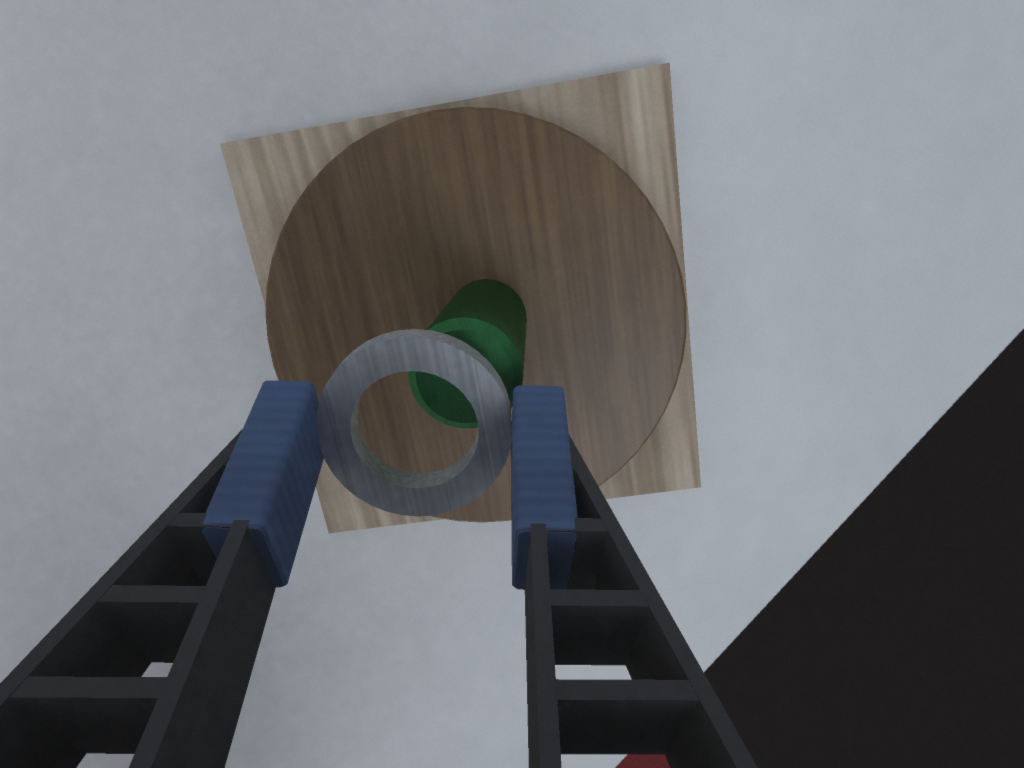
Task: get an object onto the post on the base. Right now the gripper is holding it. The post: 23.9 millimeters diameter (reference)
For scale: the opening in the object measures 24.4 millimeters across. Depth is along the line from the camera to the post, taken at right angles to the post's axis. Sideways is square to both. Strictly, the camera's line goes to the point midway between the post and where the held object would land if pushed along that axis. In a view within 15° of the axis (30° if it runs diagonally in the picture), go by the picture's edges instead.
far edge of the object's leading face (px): [385, 493]
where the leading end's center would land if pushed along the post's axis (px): [422, 411]

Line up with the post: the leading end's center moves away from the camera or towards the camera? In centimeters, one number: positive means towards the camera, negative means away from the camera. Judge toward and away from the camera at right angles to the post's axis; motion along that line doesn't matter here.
1.0

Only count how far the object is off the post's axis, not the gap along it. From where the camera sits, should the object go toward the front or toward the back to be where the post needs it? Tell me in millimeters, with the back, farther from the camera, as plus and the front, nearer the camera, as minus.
-10 mm
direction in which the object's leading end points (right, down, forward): [-0.02, -0.33, 0.94]
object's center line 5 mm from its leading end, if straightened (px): [414, 428]
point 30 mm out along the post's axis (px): [443, 432]
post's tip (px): [464, 377]
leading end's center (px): [418, 418]

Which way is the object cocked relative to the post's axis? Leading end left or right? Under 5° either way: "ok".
ok

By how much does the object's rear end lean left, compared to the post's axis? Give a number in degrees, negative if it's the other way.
-3.9
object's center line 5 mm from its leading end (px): [415, 429]

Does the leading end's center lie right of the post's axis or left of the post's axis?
left

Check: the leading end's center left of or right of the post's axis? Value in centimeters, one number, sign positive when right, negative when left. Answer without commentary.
-0.5
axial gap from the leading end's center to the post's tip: 0.4 cm
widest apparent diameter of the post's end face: 98 px
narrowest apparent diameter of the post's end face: 92 px
